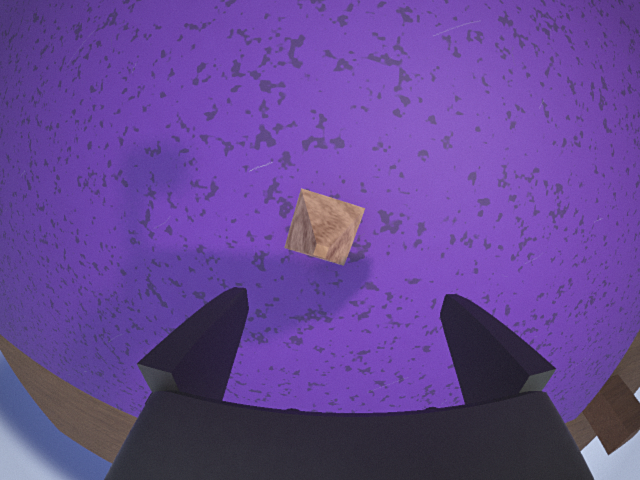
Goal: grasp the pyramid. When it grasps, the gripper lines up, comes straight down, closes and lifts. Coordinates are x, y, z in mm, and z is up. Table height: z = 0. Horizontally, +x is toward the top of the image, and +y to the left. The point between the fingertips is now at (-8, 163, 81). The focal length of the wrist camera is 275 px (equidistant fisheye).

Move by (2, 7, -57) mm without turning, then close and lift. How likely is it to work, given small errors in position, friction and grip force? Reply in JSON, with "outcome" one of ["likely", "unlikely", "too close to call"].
{"outcome": "too close to call"}
